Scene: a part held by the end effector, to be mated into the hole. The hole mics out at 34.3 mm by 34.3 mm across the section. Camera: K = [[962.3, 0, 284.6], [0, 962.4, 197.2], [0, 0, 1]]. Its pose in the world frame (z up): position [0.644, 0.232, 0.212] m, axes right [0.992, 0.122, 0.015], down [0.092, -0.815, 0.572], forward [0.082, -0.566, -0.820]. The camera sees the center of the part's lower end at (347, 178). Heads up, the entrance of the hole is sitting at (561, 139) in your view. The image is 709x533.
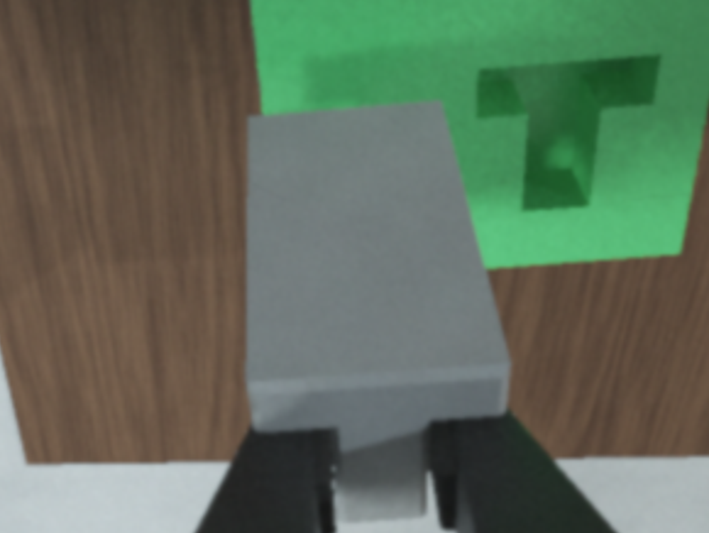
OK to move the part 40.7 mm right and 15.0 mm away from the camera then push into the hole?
No. Swing the part's back end 5° toward the camera, pivoting on its tip. Then make that move, and guide it straight in.
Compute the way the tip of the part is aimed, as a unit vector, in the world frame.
[-0.02, 0.09, -1.00]
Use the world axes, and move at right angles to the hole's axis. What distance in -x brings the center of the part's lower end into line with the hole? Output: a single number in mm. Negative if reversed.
-43.1
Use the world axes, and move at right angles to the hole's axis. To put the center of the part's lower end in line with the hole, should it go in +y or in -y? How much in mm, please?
+y, 4.9 mm
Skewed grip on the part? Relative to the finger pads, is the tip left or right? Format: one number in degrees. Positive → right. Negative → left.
0
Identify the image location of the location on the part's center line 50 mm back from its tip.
(373, 394)
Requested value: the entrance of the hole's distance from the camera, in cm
19.9 cm
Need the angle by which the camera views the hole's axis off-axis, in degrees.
35°
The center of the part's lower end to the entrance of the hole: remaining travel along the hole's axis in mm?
14.1 mm
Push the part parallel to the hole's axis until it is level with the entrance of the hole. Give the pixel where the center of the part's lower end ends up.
(342, 139)
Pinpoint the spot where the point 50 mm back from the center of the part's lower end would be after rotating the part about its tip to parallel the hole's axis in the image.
(371, 373)
